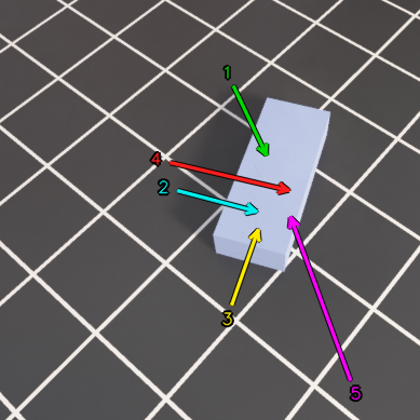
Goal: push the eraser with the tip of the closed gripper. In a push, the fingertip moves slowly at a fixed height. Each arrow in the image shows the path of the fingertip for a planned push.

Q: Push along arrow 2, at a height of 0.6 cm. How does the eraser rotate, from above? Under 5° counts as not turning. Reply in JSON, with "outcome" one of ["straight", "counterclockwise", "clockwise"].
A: {"outcome": "counterclockwise"}
